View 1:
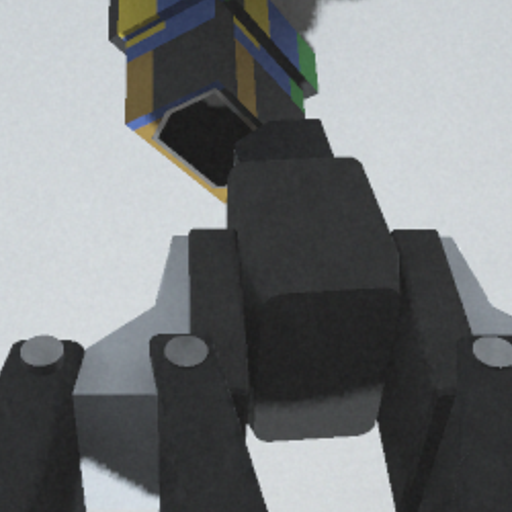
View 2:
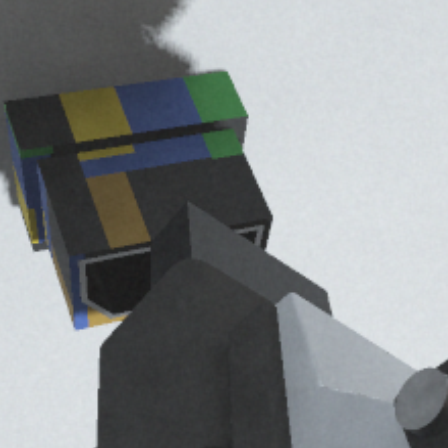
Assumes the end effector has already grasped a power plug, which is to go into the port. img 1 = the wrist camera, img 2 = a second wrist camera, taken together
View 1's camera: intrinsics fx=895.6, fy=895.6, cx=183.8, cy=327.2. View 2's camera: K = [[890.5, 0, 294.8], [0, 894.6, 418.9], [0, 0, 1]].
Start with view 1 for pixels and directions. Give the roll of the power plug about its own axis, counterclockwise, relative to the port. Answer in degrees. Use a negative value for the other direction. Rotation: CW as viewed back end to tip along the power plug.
-36
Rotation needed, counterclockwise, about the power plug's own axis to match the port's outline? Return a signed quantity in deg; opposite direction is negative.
36
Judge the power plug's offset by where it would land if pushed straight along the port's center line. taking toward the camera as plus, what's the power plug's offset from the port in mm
-2 mm
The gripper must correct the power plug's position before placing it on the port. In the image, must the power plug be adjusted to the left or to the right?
To the left
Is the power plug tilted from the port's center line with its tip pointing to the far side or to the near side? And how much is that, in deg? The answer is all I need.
far side, 22 degrees
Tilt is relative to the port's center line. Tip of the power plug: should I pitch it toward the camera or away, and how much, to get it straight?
Toward, 22°
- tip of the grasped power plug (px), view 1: (272, 186)
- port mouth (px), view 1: (221, 148)
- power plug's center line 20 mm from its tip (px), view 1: (294, 266)
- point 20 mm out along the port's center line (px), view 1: (226, 260)
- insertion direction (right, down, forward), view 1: [-0.02, -0.91, 0.42]
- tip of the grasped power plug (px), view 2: (230, 279)
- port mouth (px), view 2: (171, 275)
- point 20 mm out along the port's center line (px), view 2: (219, 399)
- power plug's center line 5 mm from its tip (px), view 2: (233, 303)
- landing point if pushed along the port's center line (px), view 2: (214, 241)
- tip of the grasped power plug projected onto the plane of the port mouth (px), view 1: (270, 153)
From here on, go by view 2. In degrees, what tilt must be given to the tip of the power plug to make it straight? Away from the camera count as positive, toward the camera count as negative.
-20°
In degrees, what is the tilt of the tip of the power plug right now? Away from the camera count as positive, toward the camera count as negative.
+20°
